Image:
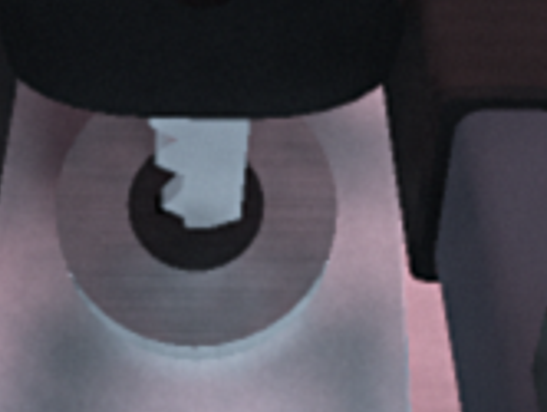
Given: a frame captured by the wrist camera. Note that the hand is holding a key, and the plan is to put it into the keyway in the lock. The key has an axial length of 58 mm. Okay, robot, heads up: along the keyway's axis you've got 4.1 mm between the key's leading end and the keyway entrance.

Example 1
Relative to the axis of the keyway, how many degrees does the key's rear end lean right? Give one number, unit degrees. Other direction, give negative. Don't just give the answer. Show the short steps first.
Tip at (198, 217)
30 mm back along its center line: (199, 103)
If it were straight, that would be at (192, 113)
The difference has a component of 8.2 px right
At about 12.55 px/mm, that's 8.2 / 12.55 = 0.7 mm
Its rear end leans asin(0.7 / 30) = 1° that way, so its tip points left
So: +1
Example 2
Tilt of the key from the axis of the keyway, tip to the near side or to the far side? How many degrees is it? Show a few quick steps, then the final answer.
Tip at (198, 217)
30 mm back along its center line: (199, 103)
If it were straight, that would be at (192, 113)
The difference has a component of 10.0 px to the far side
At about 11.83 px/mm, that's 10.0 / 11.83 = 0.8 mm
Its rear end leans asin(0.8 / 30) = 2° that way, so its tip points to the near side
So: near side, 2°
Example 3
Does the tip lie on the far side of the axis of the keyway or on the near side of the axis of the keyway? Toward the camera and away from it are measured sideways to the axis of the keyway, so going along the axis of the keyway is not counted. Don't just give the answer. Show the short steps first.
Tip at (198, 217), keyway at (195, 204)
Gap along the axis ≈ 4.1 mm
Pushed straight in, it lands at (198, 228)
Its miss has a component of 24.2 px to the near side
Scale that way ≈ 9.57 px/mm
Offset = 24.2 / 9.57 = 2.5 mm
So: near side
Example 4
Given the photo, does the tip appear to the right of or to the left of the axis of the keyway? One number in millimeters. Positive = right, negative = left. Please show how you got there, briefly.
Tip at (198, 217), keyway at (195, 204)
Gap along the axis ≈ 4.1 mm
Pushed straight in, it lands at (198, 228)
Its miss has a component of 1.5 px right
Scale that way ≈ 9.84 px/mm
Offset = 1.5 / 9.84 = 0.2 mm
So: +0.2
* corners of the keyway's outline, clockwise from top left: (155, 192), (236, 193), (236, 215), (154, 214)
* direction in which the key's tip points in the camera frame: [0.00, 0.44, 0.90]
